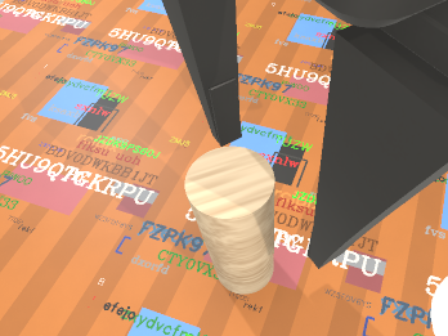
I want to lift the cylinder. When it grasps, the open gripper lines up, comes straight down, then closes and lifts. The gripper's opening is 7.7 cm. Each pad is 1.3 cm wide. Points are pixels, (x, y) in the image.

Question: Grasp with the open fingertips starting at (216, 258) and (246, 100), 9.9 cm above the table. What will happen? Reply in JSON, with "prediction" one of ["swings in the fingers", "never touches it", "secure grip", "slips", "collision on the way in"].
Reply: {"prediction": "never touches it"}
